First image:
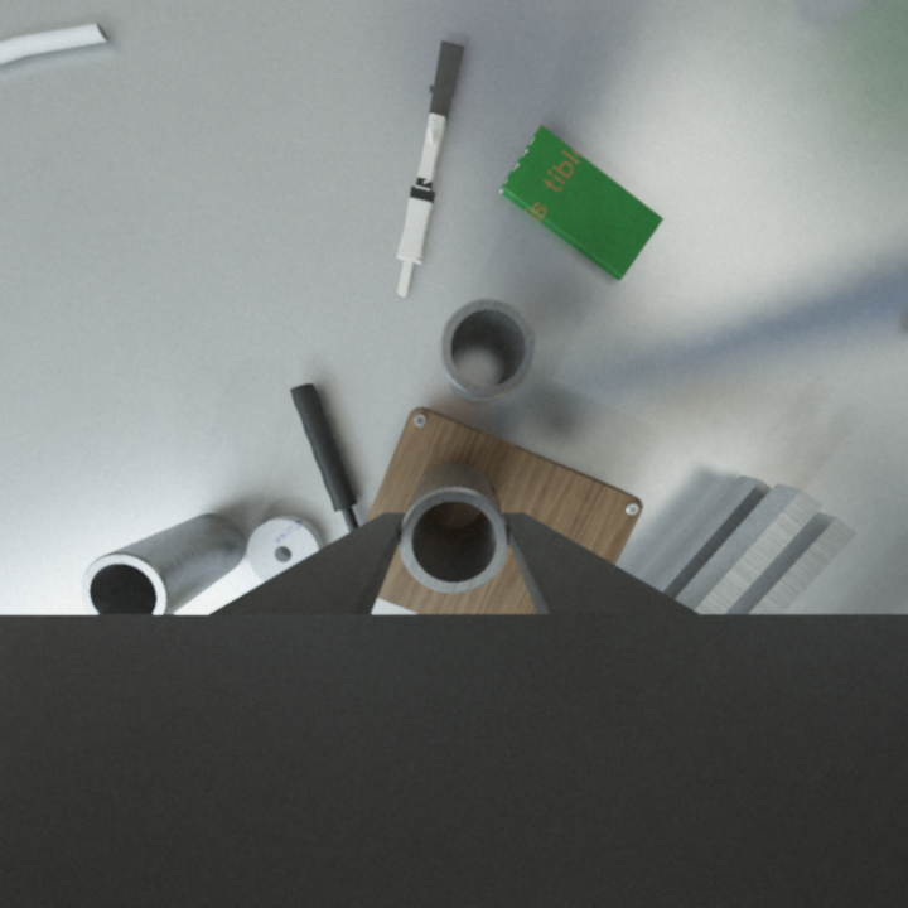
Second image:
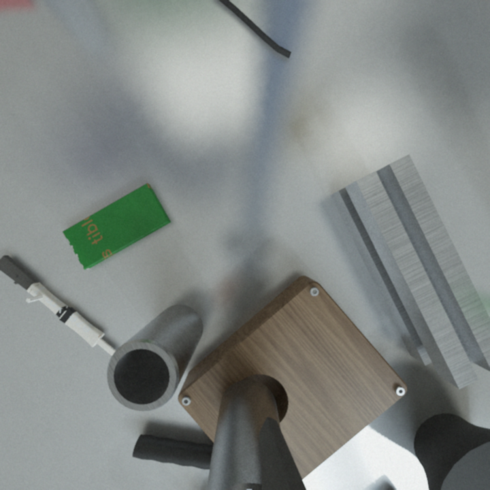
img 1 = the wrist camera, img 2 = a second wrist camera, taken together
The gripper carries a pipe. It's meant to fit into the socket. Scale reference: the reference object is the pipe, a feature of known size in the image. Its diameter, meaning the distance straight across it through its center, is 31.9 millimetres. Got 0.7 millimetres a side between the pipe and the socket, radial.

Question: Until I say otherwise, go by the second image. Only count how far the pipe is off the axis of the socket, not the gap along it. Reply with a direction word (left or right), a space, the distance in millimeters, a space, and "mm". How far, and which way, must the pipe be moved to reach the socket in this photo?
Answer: right 6.7 mm
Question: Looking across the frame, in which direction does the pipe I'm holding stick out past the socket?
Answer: To the left.
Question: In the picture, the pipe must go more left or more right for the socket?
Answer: More right
